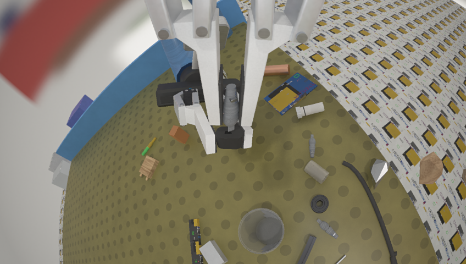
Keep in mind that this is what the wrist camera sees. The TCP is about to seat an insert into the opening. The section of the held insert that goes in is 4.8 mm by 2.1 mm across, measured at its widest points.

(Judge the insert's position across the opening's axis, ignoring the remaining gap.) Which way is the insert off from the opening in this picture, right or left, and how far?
Right, 1.9 mm
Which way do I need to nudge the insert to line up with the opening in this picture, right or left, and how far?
Left, 1.9 mm
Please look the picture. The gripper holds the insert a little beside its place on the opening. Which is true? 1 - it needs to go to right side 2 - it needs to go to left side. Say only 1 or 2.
2
